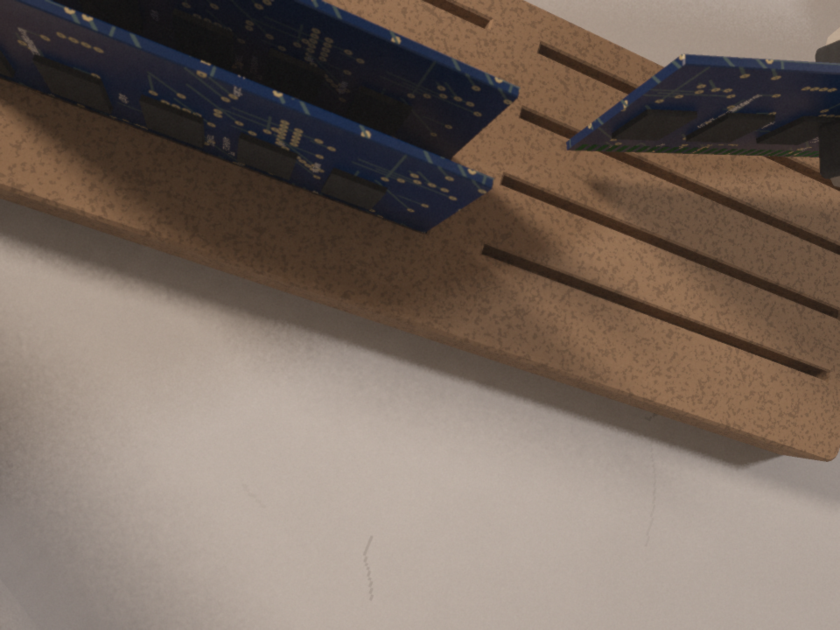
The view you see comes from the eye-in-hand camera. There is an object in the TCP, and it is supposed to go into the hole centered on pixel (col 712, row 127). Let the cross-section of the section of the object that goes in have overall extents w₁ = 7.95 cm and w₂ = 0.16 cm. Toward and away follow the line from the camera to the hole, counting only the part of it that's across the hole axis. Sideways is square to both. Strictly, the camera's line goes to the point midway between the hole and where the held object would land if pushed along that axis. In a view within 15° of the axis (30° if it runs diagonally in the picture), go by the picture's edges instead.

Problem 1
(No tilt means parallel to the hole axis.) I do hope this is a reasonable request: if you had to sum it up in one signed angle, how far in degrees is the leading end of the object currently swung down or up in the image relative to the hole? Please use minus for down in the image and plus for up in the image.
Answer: -1.6°

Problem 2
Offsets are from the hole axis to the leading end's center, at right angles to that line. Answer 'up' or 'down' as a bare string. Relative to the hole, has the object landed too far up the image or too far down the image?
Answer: down

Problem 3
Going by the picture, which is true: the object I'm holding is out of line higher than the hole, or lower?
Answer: lower

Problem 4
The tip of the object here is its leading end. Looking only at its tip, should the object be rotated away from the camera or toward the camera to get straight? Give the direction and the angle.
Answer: Toward the camera, 3.5°

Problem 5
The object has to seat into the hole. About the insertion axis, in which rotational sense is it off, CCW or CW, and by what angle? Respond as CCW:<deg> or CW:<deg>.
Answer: CCW:19.2

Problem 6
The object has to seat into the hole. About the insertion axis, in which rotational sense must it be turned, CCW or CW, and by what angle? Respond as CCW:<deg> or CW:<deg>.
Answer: CW:19.2

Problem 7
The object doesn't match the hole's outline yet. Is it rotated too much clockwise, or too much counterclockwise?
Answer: It's rotated too much counterclockwise.
